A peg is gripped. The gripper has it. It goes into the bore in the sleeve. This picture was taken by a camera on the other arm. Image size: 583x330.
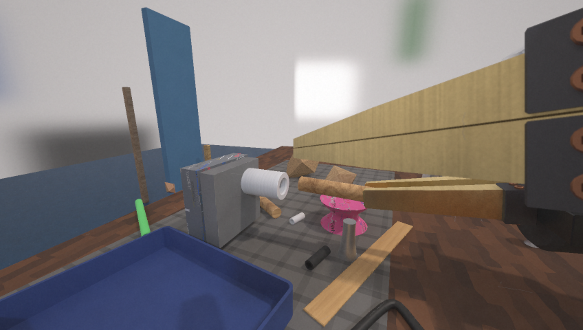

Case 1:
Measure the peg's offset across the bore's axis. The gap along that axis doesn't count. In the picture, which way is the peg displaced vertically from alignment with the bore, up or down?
Up

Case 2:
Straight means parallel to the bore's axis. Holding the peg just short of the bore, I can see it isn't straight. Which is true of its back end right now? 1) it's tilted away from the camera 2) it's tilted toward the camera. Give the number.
1
